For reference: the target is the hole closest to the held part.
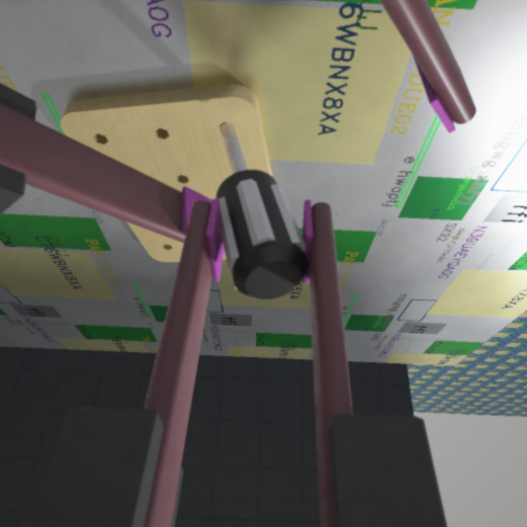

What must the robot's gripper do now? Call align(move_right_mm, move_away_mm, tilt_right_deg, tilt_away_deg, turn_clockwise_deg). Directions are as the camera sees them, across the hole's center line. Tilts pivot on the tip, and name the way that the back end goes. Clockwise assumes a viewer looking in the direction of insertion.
align(-0.5, 7.0, -12, 14, -9)
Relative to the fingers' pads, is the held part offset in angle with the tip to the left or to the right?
left
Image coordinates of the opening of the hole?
(226, 128)
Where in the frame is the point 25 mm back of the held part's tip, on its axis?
(237, 161)
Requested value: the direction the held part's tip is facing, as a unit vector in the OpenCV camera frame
[-0.22, -0.70, 0.68]
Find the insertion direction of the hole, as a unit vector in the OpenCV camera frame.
[0.03, -0.85, 0.53]
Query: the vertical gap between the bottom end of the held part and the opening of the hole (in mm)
7.7
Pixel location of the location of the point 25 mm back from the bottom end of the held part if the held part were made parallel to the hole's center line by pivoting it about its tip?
(221, 173)
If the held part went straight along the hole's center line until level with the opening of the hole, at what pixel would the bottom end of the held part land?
(228, 115)
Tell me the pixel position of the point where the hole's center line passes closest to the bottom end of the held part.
(224, 140)
